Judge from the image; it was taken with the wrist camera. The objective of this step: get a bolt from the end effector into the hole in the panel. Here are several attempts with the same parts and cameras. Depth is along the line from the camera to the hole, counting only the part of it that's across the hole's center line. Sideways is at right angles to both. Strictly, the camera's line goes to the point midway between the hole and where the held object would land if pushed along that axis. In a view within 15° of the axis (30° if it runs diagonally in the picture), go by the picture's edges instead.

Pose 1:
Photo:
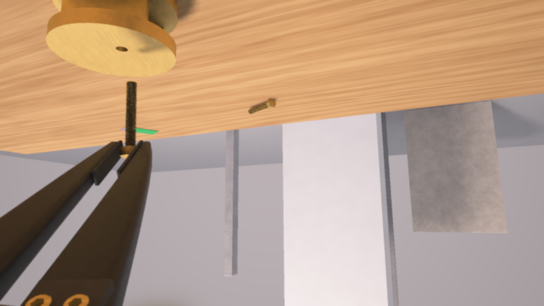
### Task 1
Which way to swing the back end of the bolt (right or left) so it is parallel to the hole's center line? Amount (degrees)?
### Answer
left, 3°
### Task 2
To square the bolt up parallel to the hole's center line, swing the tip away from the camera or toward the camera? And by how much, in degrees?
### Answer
toward, 1°
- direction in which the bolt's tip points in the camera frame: [-0.06, -0.98, 0.19]

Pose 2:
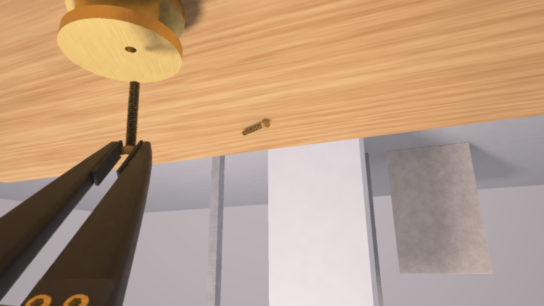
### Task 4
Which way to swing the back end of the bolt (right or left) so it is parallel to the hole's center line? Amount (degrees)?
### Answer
left, 3°
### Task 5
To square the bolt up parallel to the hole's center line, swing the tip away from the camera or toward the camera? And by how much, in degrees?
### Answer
away, 6°
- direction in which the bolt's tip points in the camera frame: [-0.01, -0.98, 0.19]

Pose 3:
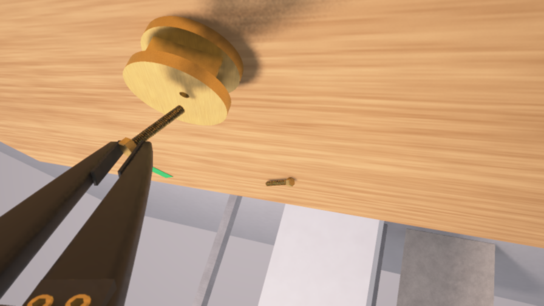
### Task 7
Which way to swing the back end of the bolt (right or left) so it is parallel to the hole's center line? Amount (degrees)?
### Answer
right, 25°
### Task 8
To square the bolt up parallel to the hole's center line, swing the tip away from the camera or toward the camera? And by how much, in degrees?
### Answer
toward, 8°
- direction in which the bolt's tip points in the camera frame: [0.57, -0.59, 0.58]
